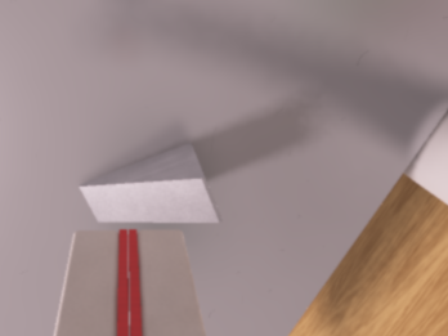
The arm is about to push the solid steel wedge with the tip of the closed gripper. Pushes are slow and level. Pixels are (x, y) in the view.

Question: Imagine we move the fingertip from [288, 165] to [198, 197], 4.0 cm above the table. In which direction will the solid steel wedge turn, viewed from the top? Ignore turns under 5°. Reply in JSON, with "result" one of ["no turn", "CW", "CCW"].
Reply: {"result": "no turn"}
